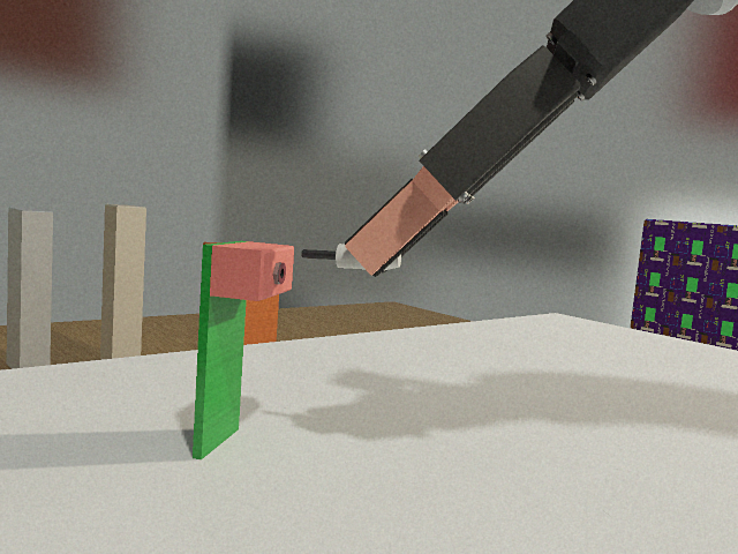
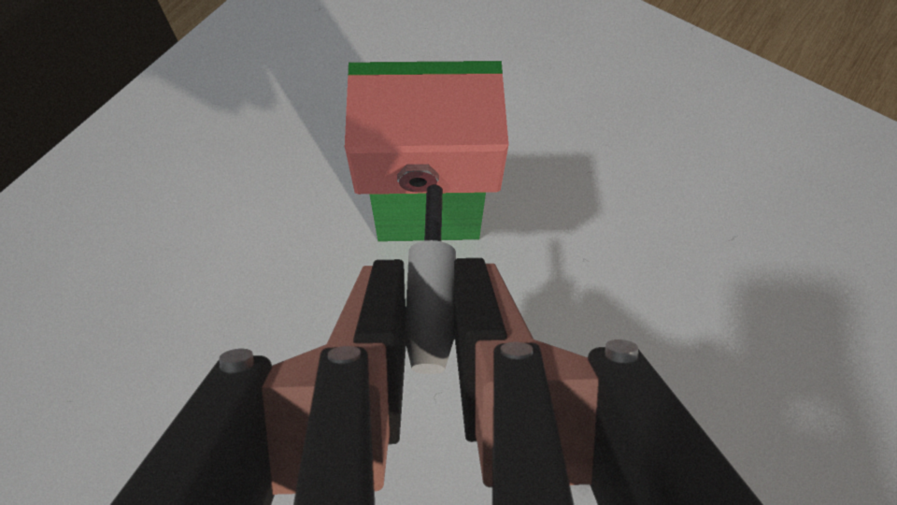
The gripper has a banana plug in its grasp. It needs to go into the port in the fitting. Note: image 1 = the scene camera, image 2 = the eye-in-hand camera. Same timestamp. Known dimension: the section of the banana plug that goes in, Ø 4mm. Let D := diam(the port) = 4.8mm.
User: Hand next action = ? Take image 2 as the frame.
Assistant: Swing the banana plug's tail end 3 degrees to the right and 3 degrees further from the camera, pivoting on its leading end. Move the banana plug 4.2 mm to the left and 9.7 mm further from the camera. Then push it straight in.
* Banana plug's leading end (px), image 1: (302, 253)
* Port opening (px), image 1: (282, 273)
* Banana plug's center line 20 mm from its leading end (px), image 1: (343, 256)
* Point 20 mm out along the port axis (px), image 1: (323, 278)
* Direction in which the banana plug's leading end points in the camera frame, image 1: [-0.97, -0.06, 0.25]
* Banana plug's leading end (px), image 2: (434, 187)
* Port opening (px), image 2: (418, 182)
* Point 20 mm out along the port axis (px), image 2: (418, 250)
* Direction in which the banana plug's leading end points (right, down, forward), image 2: [0.02, -0.88, 0.47]
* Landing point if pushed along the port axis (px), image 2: (434, 161)
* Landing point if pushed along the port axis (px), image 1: (286, 252)
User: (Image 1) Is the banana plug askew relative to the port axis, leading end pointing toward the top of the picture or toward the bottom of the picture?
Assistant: Down
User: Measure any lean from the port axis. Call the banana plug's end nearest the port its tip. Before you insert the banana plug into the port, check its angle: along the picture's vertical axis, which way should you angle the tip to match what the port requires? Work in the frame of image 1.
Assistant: Up
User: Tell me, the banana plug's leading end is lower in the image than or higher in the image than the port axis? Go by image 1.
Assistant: Higher
